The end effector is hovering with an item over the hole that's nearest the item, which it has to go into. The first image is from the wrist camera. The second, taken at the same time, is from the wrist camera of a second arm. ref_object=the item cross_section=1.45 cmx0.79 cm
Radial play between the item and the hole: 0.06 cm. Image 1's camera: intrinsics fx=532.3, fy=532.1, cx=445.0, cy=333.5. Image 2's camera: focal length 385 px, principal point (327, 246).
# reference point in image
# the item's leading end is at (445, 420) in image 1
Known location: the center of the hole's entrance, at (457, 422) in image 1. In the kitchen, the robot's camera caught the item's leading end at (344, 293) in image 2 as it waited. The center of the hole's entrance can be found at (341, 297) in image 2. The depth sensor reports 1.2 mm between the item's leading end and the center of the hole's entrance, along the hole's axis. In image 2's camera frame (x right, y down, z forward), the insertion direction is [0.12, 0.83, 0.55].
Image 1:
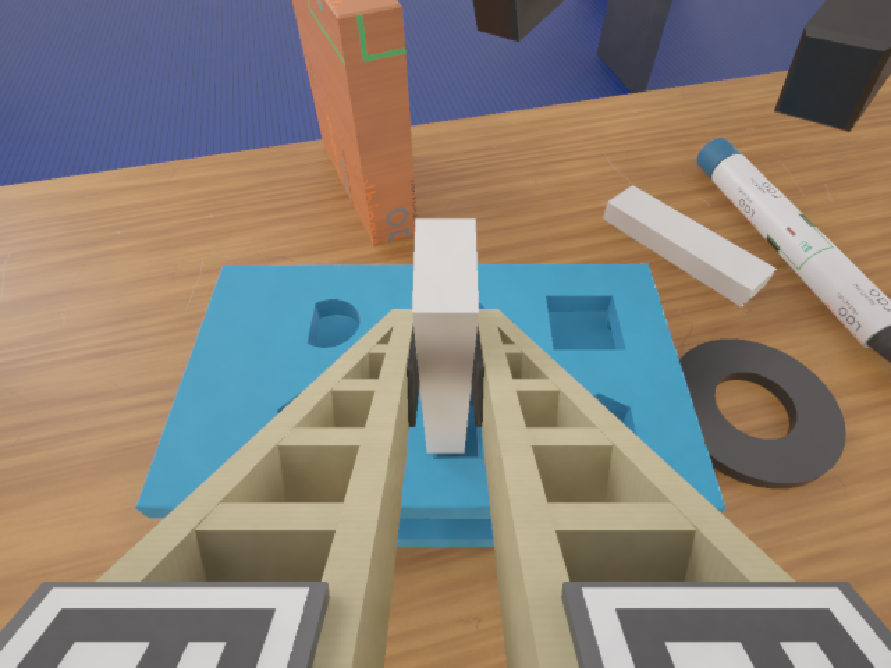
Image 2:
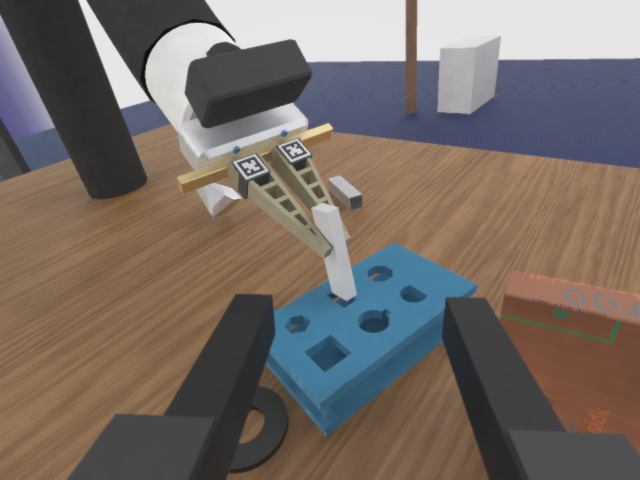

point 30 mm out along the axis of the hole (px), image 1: (458, 342)
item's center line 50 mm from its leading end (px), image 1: (445, 294)
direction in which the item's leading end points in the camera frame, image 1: [0.00, 0.49, 0.87]
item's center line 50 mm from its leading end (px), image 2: (327, 219)
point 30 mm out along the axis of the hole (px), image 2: (336, 256)
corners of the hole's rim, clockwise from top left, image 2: (327, 294), (338, 287), (355, 299), (343, 307)
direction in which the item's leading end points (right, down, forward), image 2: [0.21, 0.87, 0.45]
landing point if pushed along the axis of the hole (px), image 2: (344, 295)
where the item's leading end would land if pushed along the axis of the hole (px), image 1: (445, 423)

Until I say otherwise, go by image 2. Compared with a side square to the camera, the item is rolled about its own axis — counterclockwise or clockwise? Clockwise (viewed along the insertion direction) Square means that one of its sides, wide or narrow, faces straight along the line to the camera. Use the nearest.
counterclockwise

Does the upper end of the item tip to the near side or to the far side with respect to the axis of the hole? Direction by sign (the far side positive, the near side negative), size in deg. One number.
6

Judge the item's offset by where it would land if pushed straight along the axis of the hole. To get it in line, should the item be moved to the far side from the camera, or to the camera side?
To the camera side, 1.6 mm.

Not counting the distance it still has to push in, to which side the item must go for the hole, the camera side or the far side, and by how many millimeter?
To the camera side, 1.6 mm.

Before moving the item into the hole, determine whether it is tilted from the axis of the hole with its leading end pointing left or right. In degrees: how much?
right, 5°

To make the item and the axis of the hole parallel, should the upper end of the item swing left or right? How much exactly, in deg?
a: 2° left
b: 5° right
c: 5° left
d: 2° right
b

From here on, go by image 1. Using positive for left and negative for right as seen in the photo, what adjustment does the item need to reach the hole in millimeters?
-2.6 mm
